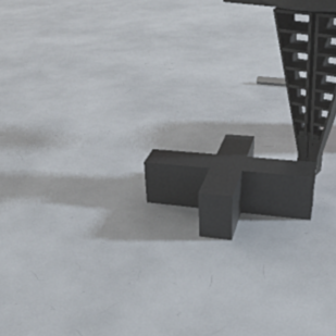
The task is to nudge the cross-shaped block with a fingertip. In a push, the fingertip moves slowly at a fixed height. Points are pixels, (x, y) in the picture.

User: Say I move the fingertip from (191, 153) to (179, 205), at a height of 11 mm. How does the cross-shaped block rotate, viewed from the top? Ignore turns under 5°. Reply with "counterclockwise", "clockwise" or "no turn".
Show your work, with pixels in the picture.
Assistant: In the picture, it goes mostly down.
The center of mass is at (228, 183). Projected to the push's height, it's at (228, 188).
The push's line passes left of the center of mass.
Pushing down, left of the center of mass, turns it counterclockwise.
Answer: counterclockwise
